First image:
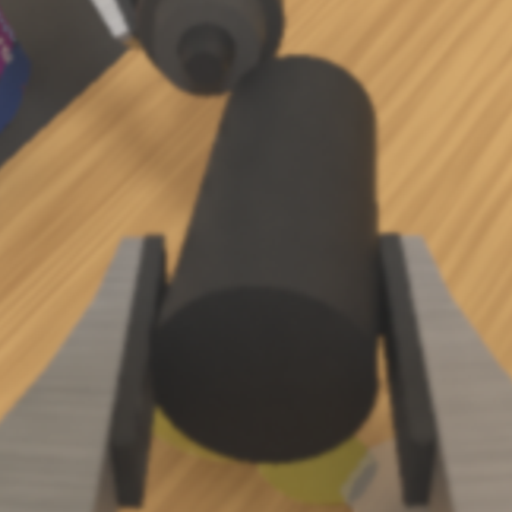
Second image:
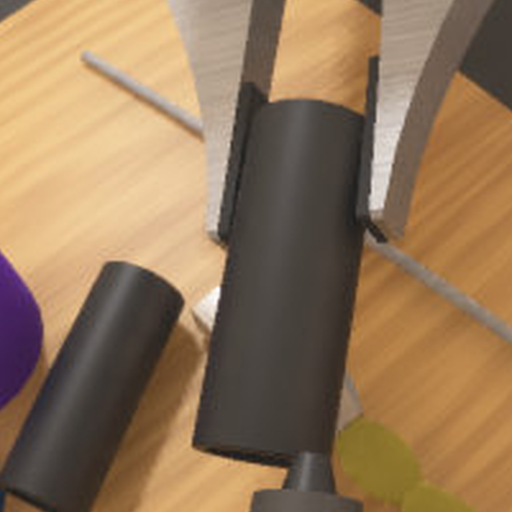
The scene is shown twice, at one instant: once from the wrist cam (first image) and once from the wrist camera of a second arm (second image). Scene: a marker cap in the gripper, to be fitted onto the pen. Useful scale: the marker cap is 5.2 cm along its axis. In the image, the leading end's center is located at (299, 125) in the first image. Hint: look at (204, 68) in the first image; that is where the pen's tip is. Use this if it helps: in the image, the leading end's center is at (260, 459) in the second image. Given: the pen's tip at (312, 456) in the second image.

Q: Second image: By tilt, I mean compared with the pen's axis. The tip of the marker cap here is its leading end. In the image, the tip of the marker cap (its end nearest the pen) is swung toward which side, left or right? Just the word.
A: left
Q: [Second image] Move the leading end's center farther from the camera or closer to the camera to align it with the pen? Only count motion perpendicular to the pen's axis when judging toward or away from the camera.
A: closer
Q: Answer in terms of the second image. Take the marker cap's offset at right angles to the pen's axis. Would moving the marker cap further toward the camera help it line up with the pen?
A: Yes
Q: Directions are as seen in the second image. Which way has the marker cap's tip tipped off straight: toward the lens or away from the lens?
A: Away from the lens, by 5°.
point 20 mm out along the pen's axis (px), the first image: (194, 145)
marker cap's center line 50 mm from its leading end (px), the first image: (264, 365)
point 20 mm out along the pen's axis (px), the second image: (327, 310)
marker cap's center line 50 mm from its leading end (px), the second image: (313, 142)
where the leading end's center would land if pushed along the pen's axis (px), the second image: (259, 467)
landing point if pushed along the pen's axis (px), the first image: (299, 121)
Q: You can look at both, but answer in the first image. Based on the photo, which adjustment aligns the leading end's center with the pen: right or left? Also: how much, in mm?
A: left, 12.4 mm
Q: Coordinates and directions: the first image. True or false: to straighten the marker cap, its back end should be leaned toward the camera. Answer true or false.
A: false
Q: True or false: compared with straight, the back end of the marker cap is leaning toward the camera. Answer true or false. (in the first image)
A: true
